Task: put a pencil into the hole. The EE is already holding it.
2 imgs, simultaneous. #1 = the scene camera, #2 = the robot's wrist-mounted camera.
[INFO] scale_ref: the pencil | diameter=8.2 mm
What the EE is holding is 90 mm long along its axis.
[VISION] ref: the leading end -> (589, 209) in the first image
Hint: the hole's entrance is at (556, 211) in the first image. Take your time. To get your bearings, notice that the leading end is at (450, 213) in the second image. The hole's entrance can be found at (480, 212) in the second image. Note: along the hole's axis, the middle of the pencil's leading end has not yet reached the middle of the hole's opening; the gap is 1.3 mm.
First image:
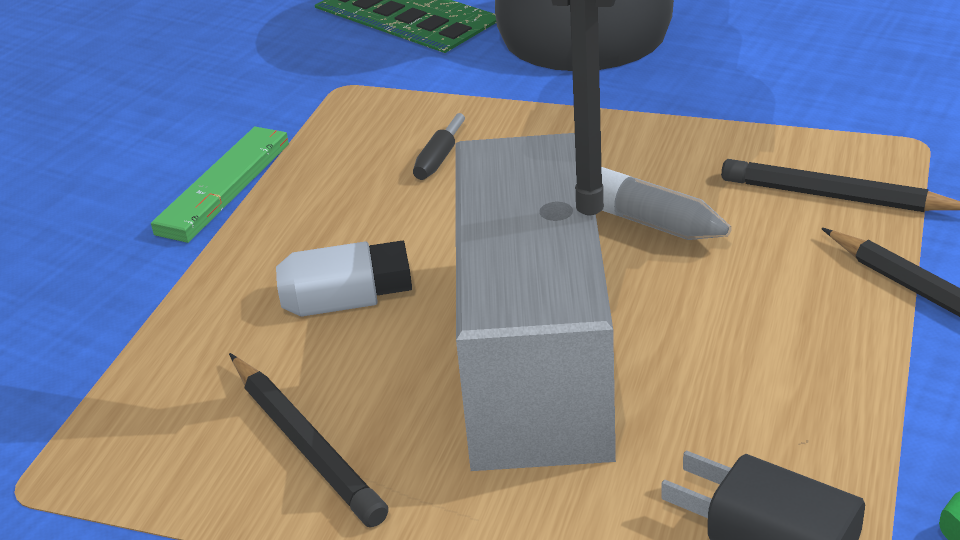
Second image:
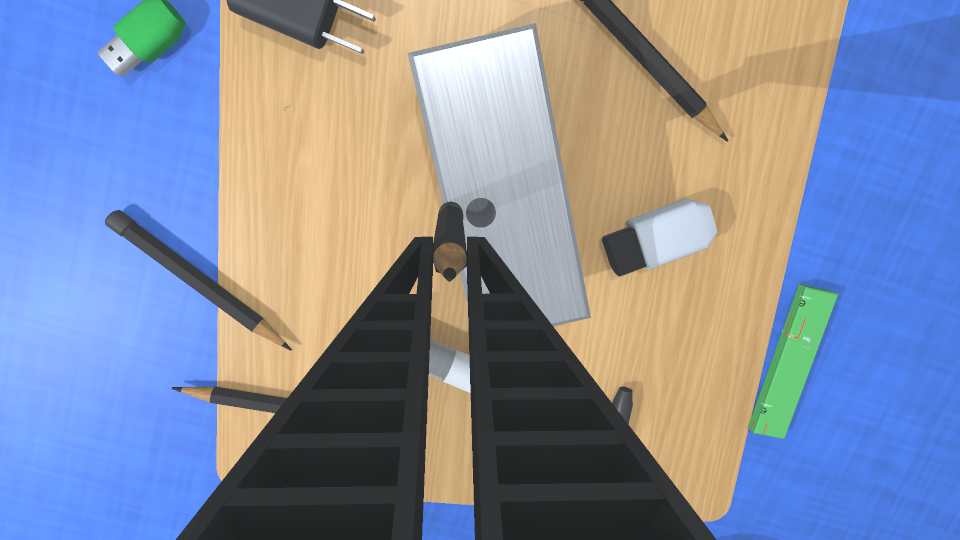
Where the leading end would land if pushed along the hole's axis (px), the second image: (450, 213)
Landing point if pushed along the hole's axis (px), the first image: (590, 212)

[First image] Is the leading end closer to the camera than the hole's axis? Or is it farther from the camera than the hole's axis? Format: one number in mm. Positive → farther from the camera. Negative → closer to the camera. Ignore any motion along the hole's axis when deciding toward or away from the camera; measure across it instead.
-1.7

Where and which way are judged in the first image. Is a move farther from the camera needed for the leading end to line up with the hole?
Yes
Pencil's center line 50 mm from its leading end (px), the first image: (585, 57)

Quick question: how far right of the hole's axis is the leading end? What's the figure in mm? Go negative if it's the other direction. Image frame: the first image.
10.0

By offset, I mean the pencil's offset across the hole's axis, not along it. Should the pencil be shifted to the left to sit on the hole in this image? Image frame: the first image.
Yes
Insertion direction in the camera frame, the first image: [0.07, 0.80, 0.60]
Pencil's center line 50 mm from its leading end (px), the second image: (450, 240)
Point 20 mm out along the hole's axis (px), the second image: (484, 221)
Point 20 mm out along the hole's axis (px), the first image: (553, 153)
